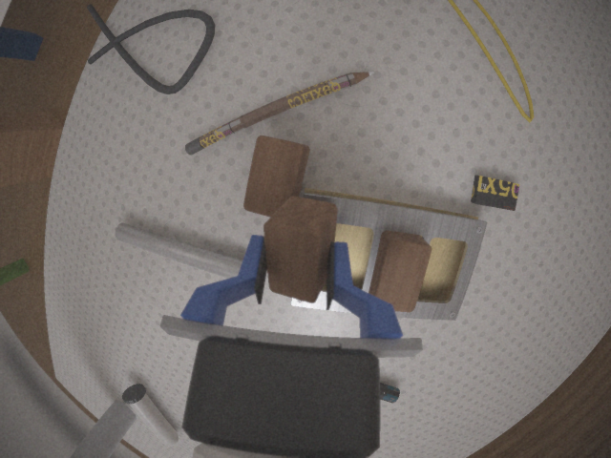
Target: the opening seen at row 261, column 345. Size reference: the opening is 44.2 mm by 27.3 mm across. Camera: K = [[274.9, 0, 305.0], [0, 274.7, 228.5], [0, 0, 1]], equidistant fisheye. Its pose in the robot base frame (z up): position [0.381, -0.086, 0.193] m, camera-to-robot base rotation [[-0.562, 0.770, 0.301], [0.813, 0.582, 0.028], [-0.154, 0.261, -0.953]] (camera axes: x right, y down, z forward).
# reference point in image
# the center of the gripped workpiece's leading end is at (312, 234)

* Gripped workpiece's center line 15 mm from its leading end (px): (301, 250)
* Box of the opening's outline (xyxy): [317, 222, 375, 296]
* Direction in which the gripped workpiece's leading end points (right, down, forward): [0.36, -0.50, 0.79]
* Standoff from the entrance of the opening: 9 mm
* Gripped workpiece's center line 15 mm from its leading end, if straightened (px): (310, 243)
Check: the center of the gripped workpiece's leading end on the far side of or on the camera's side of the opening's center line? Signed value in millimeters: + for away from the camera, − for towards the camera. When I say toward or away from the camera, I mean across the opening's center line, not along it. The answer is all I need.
-20
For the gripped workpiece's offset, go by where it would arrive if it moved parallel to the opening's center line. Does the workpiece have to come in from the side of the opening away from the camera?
No
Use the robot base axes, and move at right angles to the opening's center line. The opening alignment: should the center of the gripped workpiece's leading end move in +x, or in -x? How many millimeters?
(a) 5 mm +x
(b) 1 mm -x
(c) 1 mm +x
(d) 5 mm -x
a
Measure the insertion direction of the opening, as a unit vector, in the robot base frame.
[0.04, -0.07, -1.00]
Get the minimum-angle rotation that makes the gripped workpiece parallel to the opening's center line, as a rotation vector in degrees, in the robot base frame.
[-5, -23, 1]
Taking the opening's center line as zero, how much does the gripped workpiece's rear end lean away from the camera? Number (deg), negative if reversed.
16
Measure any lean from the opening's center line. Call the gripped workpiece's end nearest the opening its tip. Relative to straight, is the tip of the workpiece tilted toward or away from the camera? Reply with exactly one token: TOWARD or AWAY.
TOWARD
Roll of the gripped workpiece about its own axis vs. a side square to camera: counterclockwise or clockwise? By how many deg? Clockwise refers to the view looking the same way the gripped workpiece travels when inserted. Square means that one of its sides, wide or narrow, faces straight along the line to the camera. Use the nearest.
26 degrees counterclockwise
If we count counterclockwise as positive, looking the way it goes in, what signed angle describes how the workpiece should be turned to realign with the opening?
-2°
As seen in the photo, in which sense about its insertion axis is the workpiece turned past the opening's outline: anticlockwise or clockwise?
anticlockwise
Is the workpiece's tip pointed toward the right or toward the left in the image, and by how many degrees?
Toward the right, 18°
